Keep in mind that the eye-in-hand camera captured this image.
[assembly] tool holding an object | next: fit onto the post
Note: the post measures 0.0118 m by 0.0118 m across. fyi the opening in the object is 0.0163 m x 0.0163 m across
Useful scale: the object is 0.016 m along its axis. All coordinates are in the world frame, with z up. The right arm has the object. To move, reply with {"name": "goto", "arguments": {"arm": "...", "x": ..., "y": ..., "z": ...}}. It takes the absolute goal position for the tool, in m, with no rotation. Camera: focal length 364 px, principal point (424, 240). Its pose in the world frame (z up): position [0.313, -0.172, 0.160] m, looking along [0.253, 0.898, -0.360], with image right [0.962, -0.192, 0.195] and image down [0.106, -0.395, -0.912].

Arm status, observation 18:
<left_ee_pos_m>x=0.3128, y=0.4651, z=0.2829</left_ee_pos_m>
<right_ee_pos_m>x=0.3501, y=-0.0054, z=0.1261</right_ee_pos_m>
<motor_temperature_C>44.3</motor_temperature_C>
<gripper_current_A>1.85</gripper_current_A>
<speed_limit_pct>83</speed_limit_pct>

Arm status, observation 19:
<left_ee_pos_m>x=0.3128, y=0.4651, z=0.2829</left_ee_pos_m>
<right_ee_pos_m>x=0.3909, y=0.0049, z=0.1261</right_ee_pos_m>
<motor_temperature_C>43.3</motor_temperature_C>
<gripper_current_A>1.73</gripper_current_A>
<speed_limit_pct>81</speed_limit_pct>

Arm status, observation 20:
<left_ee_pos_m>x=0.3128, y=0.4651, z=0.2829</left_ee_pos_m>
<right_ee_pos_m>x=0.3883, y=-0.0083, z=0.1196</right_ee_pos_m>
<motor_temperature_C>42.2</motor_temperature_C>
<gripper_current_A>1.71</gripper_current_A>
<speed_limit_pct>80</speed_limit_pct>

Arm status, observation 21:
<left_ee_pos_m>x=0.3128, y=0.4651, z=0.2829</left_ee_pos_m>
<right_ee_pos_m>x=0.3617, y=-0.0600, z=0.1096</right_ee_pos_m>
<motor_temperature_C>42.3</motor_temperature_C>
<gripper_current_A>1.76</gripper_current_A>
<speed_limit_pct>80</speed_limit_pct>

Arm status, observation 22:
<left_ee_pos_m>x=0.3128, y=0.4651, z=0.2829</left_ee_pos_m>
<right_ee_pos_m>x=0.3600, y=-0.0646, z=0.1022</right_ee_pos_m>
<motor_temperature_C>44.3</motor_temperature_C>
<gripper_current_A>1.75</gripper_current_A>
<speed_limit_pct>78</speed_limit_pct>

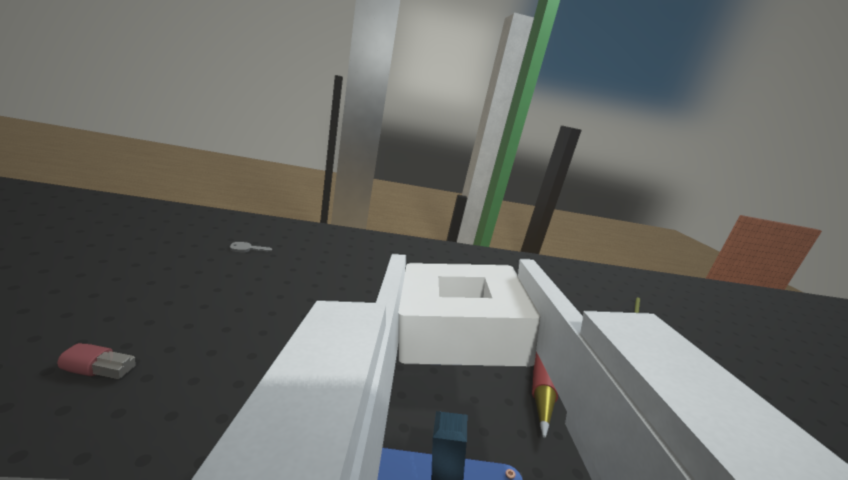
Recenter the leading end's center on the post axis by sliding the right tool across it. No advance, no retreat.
{"name": "goto", "arguments": {"arm": "right", "x": 0.3568, "y": -0.0690, "z": 0.1019}}

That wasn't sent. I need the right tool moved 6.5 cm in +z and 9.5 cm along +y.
{"name": "goto", "arguments": {"arm": "right", "x": 0.3600, "y": 0.0304, "z": 0.1672}}

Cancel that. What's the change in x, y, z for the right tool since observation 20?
x=-0.0283, y=-0.0563, z=-0.0174
